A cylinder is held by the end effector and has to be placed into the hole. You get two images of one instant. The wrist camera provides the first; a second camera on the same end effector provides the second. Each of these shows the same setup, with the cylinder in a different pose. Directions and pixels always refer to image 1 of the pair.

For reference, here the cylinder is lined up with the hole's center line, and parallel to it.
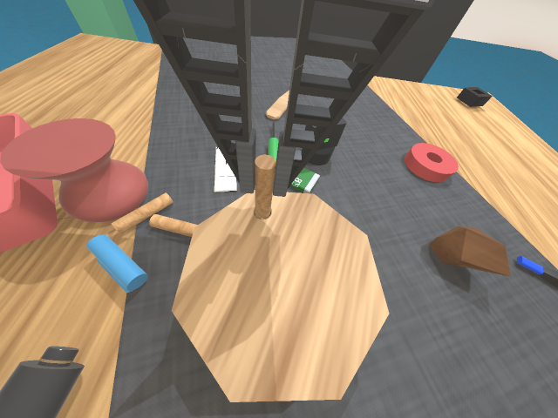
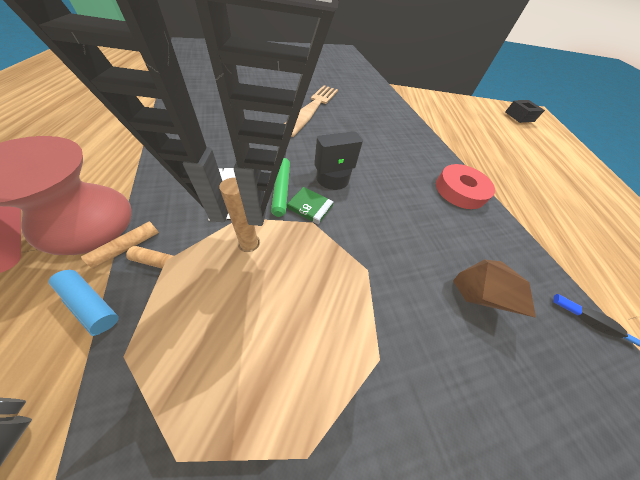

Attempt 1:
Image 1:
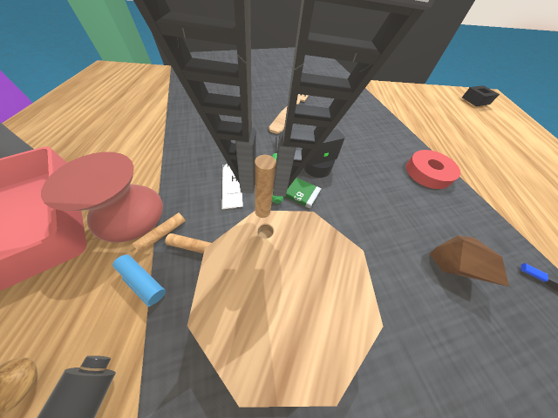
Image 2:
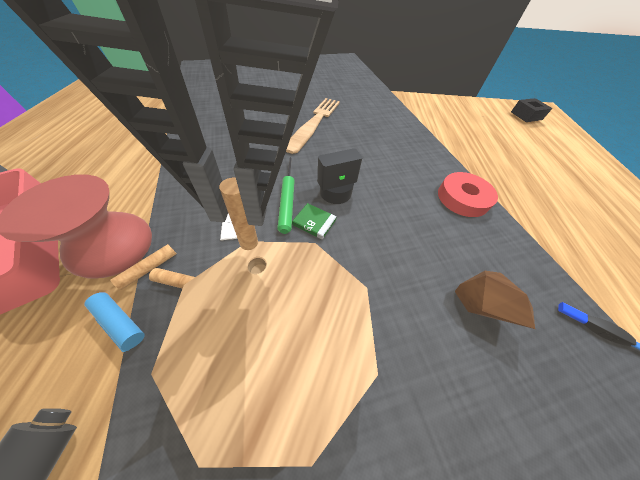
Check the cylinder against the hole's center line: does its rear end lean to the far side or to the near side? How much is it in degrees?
0 degrees
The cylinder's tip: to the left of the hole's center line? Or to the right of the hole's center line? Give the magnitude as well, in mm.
left, 1.0 mm
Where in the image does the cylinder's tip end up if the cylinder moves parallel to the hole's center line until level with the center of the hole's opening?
[263, 224]
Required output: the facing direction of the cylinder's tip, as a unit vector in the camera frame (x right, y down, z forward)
[-0.10, 0.56, 0.82]
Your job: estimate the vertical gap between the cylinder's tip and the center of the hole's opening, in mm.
14.3 mm

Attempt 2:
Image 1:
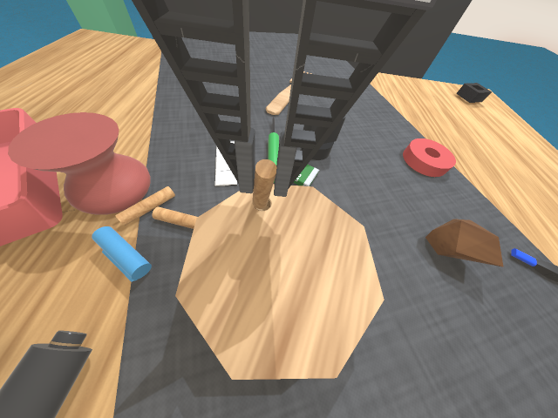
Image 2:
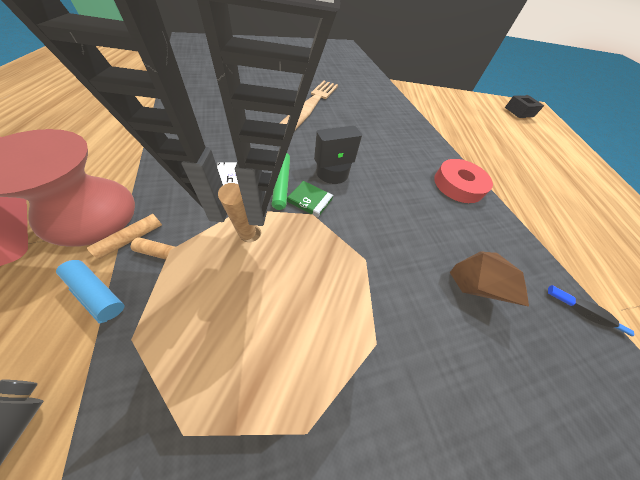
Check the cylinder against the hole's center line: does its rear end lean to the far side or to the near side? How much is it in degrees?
near side, 14 degrees
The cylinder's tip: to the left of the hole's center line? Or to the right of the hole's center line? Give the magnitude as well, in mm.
left, 1.5 mm
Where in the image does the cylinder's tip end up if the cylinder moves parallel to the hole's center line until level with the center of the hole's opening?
[259, 203]
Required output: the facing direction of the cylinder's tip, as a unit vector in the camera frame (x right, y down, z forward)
[-0.16, 0.33, 0.93]
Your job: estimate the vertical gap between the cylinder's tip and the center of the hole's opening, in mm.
1.2 mm
